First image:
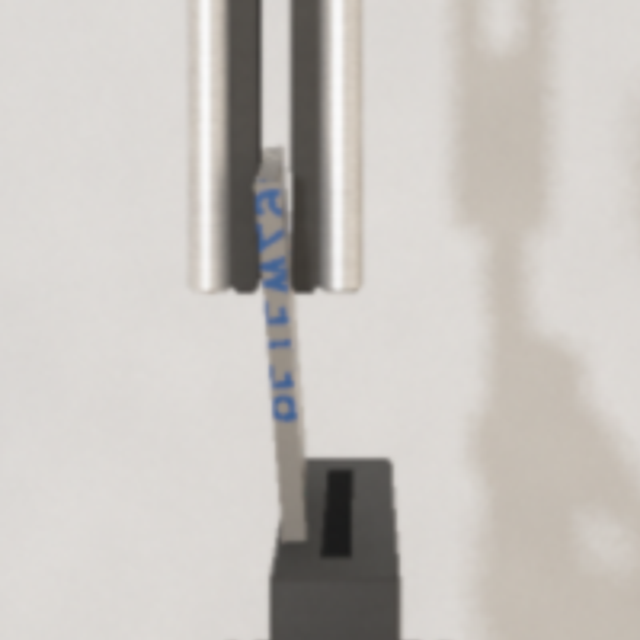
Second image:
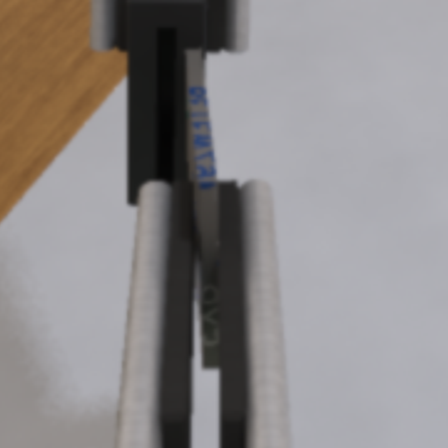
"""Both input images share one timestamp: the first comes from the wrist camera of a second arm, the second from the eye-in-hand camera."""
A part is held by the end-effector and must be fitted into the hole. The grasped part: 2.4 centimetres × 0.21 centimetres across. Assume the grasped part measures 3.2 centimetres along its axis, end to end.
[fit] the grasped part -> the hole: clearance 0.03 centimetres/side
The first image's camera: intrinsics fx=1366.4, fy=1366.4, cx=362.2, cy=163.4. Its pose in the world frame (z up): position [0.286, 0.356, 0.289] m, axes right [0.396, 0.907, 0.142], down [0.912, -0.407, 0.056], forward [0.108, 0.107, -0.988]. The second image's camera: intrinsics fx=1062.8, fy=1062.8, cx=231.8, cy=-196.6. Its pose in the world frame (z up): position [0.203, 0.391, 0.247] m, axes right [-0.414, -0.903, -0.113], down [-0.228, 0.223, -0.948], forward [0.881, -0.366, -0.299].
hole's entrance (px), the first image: (338, 509)
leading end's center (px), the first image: (295, 491)
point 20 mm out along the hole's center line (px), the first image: (337, 299)
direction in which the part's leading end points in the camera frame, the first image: [0.06, 0.99, 0.14]
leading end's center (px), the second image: (195, 128)
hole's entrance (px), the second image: (165, 107)
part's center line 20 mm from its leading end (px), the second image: (203, 213)
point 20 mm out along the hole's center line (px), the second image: (158, 196)
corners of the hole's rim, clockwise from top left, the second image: (156, 27), (176, 27), (174, 183), (155, 183)
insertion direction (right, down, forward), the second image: [-0.02, -0.27, 0.96]
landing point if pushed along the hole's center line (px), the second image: (195, 125)
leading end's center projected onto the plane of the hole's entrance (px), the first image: (295, 499)
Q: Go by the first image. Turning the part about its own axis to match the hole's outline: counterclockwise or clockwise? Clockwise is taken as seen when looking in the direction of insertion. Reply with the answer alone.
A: clockwise
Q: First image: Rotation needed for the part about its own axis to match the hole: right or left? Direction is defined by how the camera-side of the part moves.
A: left
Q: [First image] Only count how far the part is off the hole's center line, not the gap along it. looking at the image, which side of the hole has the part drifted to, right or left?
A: left
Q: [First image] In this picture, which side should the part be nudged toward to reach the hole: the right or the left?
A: It should be nudged toward the right.
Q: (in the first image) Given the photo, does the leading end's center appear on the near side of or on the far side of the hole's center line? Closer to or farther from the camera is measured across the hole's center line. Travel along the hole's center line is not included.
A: far side
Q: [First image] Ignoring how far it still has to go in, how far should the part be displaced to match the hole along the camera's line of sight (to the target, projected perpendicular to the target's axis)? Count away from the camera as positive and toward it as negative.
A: -2.9 mm
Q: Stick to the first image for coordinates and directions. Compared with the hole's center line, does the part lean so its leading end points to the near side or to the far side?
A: far side
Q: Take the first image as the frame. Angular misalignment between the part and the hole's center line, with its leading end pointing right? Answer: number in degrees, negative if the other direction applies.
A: 3.8
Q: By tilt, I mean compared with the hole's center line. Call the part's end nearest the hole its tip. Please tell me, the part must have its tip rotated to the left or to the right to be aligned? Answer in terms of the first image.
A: To the left.
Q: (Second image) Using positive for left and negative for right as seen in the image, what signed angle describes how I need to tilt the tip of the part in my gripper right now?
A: -3.6°
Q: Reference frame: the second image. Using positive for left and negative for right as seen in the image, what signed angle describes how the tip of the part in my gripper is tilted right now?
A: 3.6°
